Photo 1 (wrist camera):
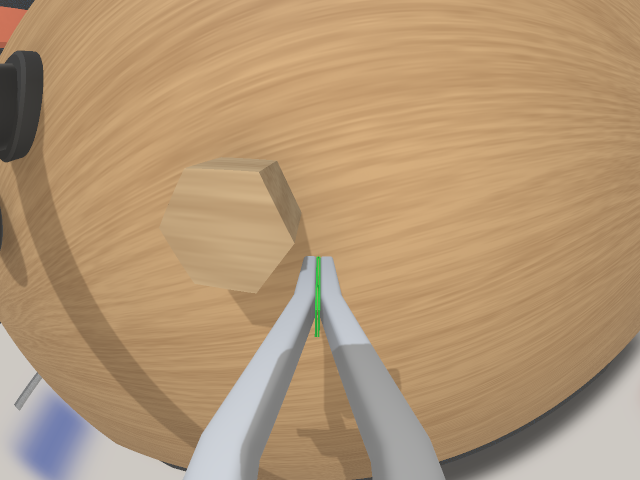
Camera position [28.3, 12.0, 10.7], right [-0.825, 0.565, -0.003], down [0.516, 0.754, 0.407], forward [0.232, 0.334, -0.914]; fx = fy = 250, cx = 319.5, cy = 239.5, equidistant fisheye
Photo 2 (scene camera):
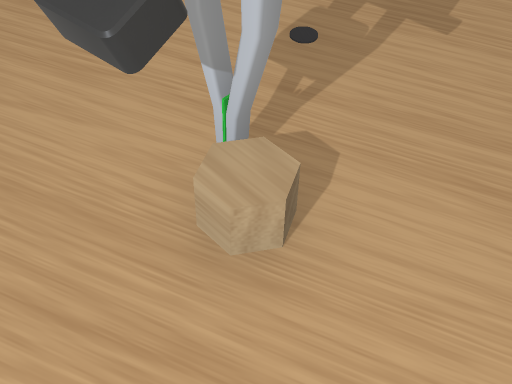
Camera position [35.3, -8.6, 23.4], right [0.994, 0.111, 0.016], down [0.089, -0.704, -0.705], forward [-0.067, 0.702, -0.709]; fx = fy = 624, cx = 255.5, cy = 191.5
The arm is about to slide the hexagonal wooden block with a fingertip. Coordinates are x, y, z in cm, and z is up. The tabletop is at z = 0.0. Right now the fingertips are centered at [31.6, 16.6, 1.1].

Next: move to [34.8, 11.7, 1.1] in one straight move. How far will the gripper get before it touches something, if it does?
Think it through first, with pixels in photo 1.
Path of the gripper's tip: [318, 268] to [195, 222]
Height above the table: 1.1 cm to 1.1 cm
After 1.0 cm, a finger hits the hexagonal wooden block at [267, 276].
Answer: About 1.0 cm
